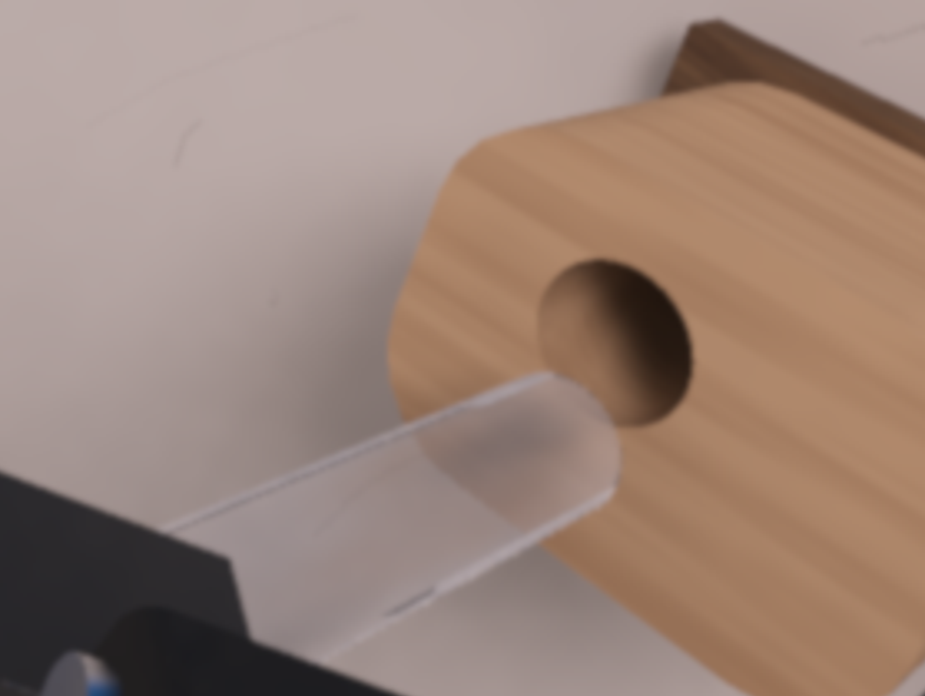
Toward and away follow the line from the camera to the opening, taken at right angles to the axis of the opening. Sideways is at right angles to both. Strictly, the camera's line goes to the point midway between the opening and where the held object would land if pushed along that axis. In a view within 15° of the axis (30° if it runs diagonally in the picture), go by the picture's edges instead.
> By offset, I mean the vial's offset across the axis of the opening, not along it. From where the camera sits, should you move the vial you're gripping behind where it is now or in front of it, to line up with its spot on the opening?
In front
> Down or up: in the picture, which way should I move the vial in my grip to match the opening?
up
